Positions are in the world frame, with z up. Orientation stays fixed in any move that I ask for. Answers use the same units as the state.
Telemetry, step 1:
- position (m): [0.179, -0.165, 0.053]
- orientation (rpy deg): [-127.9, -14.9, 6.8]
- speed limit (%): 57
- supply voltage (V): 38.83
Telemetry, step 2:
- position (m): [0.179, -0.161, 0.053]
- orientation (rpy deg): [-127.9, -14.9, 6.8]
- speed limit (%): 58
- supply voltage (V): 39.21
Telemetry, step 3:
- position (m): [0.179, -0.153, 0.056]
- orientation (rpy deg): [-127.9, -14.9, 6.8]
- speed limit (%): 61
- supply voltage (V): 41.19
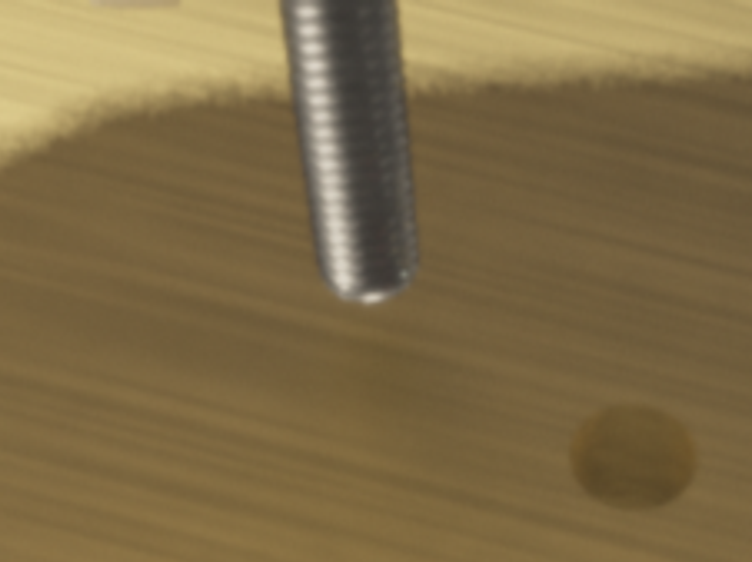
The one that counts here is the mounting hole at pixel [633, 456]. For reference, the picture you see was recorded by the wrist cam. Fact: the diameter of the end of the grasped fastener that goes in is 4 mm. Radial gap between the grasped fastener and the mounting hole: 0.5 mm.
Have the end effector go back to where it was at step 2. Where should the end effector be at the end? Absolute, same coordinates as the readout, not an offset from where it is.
[0.179, -0.161, 0.053]
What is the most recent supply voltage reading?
41.19 V
